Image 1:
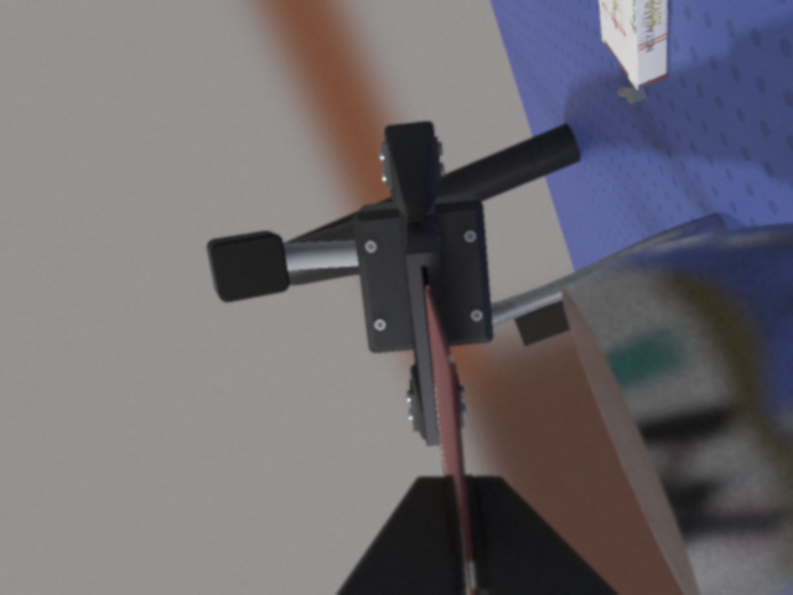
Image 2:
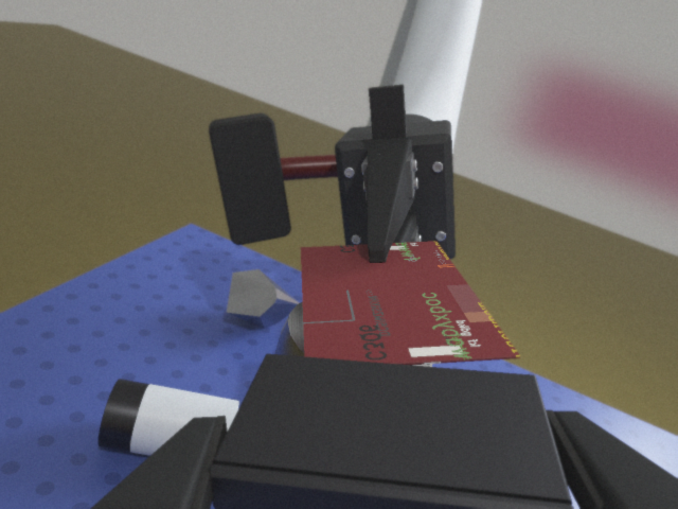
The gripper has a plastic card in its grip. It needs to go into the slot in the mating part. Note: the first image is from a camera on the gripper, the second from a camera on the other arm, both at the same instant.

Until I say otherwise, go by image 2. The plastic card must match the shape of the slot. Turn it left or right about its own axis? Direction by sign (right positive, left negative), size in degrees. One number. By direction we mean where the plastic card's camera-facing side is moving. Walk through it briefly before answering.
Across its leading end, its midline runs from (310, 370) to (514, 357)
Matched to the slot, that would run from (310, 369) to (514, 358)
So it's rolled about 1° left
Answer: 1

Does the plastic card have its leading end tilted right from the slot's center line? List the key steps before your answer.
Leading end at (414, 363)
50 mm back along its center line: (383, 282)
If it were straight, that would be at (418, 277)
The difference has a component of 35.2 px left
At about 3.03 px/mm, that's 35.2 / 3.03 = 11.6 mm
Its tail end leans asin(11.6 / 50) = 13° that way, so its leading end points right
Answer: yes

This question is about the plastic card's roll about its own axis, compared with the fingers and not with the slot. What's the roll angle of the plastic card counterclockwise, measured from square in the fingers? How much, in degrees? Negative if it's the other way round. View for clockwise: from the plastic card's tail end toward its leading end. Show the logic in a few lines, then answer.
Across its leading end, its midline runs from (310, 370) to (514, 357)
Square in the fingers, that would run from (311, 378) to (515, 349)
So it's rolled about 5° counterclockwise
Answer: 5

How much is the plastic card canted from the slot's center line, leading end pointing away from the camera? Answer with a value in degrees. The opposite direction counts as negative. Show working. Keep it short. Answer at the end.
Leading end at (414, 363)
50 mm back along its center line: (383, 282)
If it were straight, that would be at (418, 277)
The difference has a component of 5.9 px away from the camera
At about 2.72 px/mm, that's 5.9 / 2.72 = 2.2 mm
Its tail end leans asin(2.2 / 50) = 3° that way, so its leading end points toward the camera
Answer: -3
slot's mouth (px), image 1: (433, 355)
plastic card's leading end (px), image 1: (435, 380)
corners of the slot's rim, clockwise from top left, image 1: (422, 269), (427, 269), (443, 431), (438, 432)
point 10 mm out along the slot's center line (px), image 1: (434, 372)
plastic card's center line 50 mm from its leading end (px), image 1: (449, 450)
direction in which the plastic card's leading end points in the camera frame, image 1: [0.00, -0.15, 0.99]
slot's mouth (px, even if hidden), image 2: (395, 380)
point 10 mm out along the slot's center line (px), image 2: (397, 356)
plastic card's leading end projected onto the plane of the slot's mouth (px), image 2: (413, 381)
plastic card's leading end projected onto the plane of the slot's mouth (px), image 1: (434, 367)

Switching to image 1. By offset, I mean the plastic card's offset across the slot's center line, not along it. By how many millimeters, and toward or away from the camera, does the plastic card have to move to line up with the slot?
4.2 mm toward the camera.
